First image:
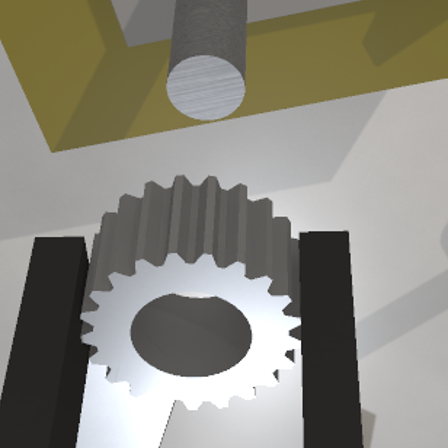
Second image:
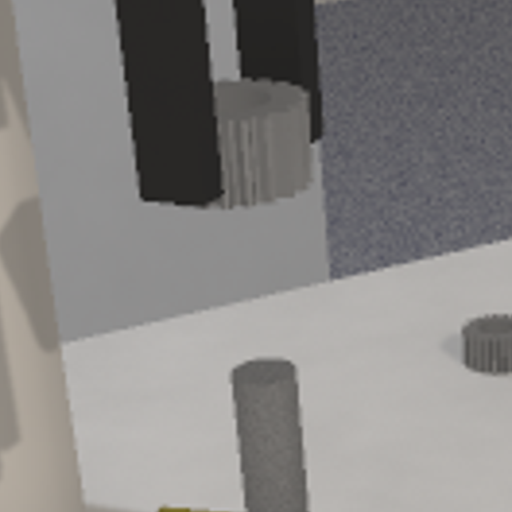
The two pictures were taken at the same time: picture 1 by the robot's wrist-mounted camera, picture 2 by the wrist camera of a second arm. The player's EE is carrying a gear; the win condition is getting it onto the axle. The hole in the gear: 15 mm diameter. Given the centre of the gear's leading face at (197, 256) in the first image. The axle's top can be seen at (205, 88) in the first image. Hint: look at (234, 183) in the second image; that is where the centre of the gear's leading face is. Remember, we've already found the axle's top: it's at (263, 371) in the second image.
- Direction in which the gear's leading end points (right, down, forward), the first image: [0.00, -0.67, 0.74]
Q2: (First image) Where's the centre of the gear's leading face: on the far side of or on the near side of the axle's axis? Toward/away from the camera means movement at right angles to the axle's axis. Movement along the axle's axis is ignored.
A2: Far side
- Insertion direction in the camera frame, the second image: [0.08, 0.89, 0.44]
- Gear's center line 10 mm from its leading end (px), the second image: (229, 127)
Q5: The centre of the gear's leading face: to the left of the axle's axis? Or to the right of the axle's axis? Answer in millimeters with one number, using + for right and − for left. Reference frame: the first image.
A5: 0
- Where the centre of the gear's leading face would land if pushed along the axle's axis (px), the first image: (207, 99)
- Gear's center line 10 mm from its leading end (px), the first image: (193, 309)
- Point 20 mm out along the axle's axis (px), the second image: (253, 268)
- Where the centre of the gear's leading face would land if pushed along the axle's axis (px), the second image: (253, 370)
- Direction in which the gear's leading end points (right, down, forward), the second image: [0.06, 0.89, 0.45]
